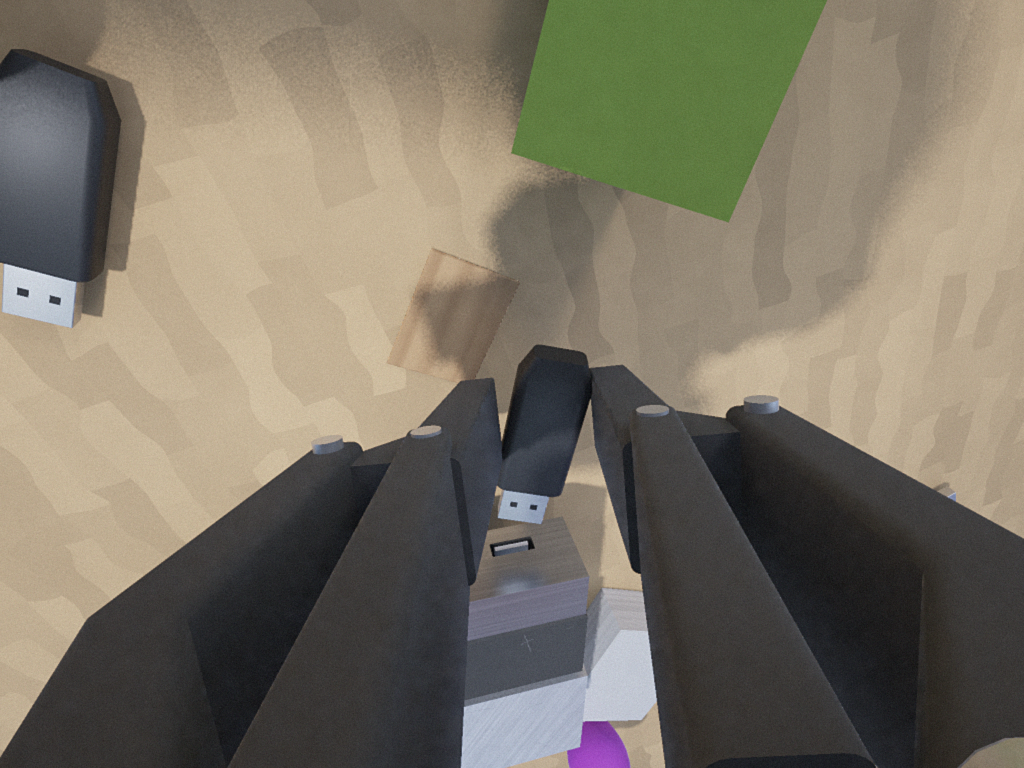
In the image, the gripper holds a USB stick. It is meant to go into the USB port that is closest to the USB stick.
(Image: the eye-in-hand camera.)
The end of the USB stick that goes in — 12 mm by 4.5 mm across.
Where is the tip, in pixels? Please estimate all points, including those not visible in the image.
(519, 515)
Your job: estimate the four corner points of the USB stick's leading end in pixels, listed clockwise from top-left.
(497, 506), (540, 512), (541, 524), (497, 518)
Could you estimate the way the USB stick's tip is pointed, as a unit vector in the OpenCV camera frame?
[-0.18, 0.85, 0.50]
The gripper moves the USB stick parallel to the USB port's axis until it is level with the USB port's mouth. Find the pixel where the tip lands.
(519, 548)
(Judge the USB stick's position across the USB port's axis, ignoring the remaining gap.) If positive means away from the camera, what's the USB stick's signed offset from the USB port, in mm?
-0.7 mm
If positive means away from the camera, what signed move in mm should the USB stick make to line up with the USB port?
+0.7 mm
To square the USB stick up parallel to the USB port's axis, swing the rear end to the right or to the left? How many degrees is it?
Left, 10.9°
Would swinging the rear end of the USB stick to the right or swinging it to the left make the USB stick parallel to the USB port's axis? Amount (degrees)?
Left, 10.9°
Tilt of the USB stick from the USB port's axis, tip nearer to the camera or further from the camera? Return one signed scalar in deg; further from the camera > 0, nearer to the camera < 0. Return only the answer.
-1.0
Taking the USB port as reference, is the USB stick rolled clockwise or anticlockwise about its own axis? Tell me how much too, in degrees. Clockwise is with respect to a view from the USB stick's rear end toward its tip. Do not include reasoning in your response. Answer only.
Clockwise, 14.5°
